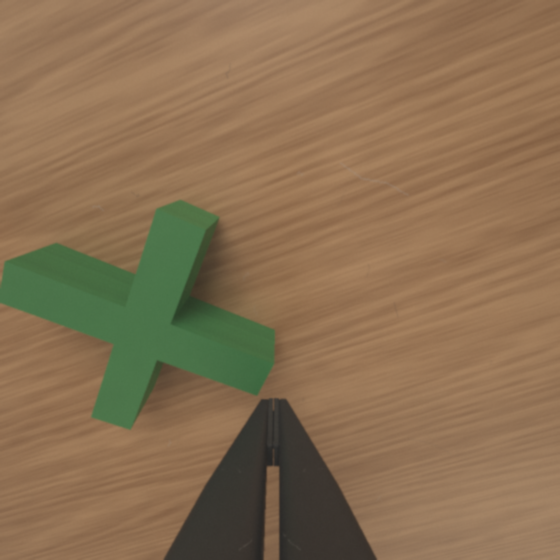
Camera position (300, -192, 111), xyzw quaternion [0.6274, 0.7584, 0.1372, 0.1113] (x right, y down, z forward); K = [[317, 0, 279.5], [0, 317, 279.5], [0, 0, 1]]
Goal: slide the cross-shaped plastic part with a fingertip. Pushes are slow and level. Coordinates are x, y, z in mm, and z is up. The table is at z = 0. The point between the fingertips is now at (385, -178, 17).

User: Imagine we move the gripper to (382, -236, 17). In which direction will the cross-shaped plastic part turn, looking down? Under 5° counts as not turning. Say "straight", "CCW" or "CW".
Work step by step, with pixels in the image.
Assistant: The push goes from (273, 407) to (115, 376).
In the image, it goes mostly left.
The center of mass is at (154, 317). Projected to the push's height, it's at (148, 325).
The push's line passes below the center of mass.
Pushing left, below the center of mass, turns it clockwise.
Answer: CW
